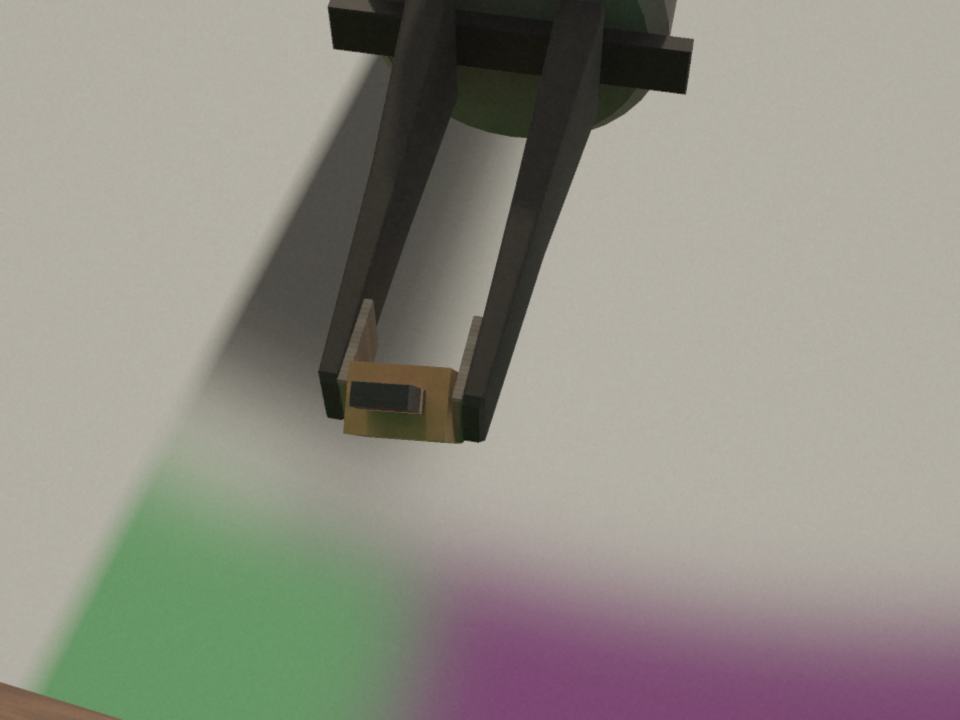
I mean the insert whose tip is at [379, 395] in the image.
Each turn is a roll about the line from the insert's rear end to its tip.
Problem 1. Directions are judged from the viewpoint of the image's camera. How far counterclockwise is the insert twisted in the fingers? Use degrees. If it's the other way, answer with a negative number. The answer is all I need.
5
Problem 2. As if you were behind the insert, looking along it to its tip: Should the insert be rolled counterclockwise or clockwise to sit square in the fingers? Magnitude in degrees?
Counterclockwise, 5 deg
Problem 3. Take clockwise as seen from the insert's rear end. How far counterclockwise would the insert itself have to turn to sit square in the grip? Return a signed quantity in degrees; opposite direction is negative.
5
